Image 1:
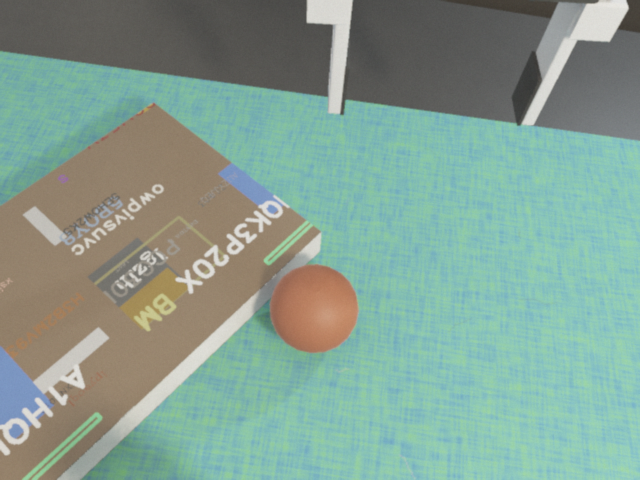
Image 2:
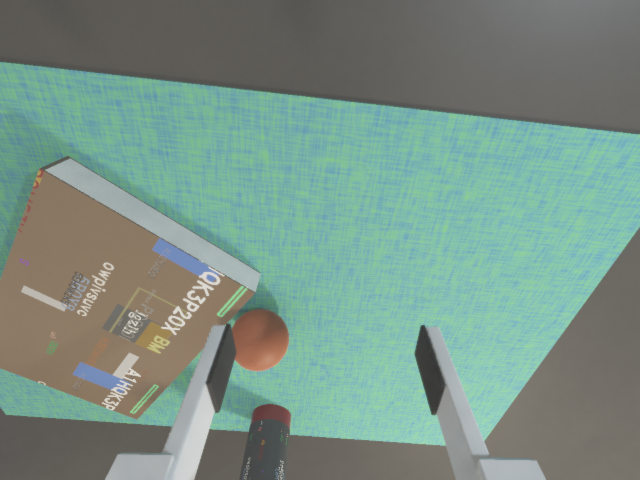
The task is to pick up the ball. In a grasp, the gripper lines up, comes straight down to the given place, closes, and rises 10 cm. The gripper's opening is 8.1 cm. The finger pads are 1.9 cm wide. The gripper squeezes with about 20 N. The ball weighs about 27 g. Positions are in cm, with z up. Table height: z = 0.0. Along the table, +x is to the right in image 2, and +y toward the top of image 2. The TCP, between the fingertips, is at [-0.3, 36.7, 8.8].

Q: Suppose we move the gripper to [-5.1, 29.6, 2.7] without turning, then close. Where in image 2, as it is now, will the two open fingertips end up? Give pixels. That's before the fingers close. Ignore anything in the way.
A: [202, 337] and [314, 338]

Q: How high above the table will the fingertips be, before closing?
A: 2.7 cm

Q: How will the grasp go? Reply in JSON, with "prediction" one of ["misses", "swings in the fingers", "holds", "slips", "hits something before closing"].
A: {"prediction": "holds"}
